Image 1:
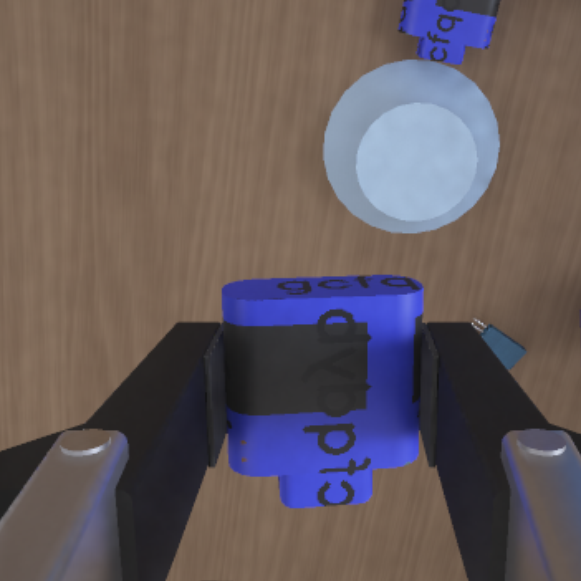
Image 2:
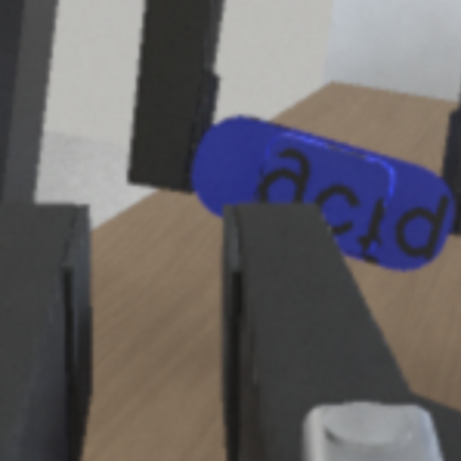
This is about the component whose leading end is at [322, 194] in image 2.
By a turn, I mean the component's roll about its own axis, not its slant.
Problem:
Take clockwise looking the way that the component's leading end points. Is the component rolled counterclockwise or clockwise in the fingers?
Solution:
counterclockwise
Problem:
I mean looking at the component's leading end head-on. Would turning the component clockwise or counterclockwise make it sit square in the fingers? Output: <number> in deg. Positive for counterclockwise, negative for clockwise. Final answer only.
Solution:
8
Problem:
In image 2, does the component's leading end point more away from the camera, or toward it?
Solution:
toward
